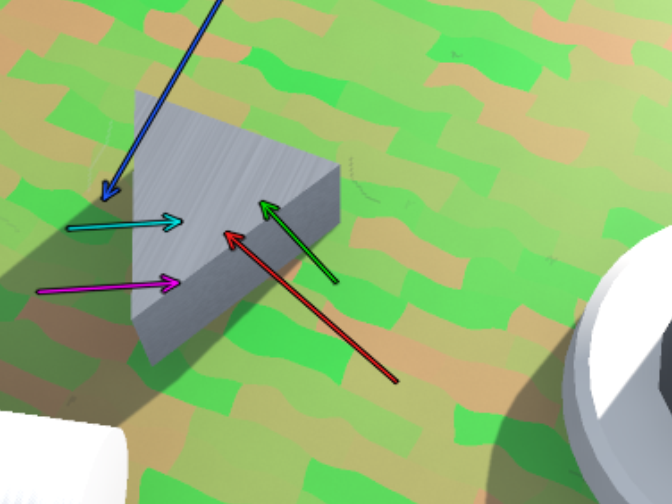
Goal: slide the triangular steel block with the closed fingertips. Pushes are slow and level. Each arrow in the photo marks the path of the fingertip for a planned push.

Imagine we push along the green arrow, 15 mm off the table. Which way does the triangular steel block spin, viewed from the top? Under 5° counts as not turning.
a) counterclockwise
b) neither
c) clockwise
a
